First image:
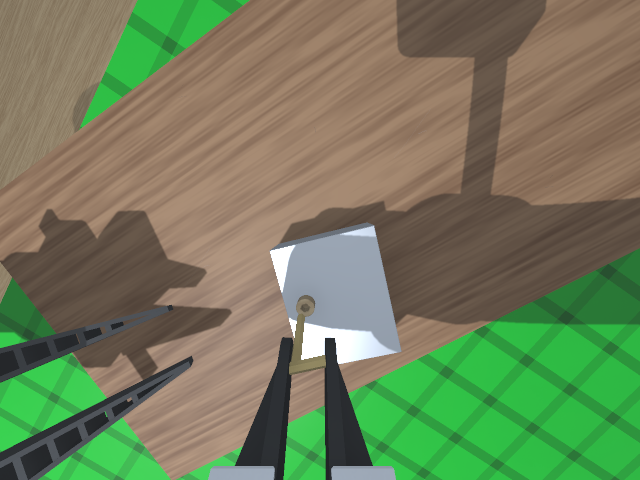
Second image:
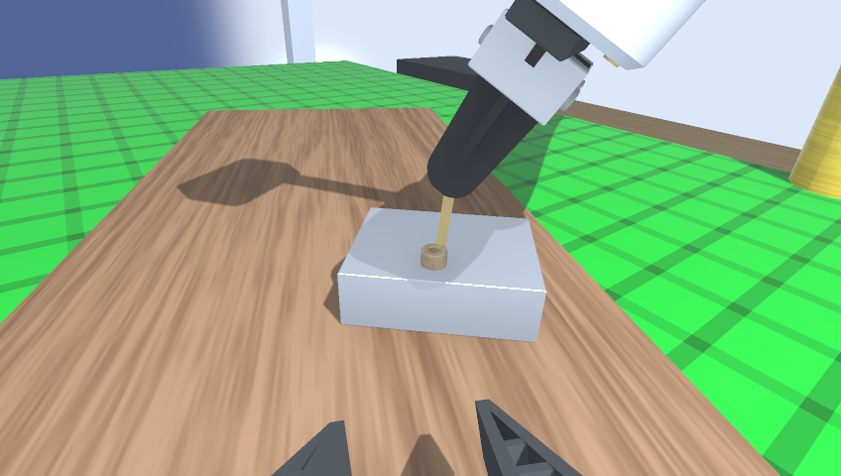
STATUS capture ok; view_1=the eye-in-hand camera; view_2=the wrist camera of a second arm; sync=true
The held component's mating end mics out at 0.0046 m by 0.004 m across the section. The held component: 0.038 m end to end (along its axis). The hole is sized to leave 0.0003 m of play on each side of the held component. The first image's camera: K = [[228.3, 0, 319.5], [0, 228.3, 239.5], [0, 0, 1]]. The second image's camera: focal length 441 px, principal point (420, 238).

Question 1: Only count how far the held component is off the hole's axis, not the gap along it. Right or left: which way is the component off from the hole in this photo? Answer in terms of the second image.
It's off to the right.
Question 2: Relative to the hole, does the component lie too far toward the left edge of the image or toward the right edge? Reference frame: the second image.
It lies too far toward the right edge.
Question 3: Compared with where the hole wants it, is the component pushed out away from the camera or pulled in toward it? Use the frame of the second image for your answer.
Pulled in
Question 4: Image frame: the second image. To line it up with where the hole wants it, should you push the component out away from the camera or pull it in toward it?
Push out
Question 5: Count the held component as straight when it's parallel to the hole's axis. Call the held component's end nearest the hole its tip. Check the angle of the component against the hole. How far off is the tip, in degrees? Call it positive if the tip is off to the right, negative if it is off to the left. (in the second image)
-6°
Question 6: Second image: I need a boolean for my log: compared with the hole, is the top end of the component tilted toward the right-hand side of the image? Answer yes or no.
yes
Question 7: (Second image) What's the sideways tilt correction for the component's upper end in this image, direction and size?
Left, 6°
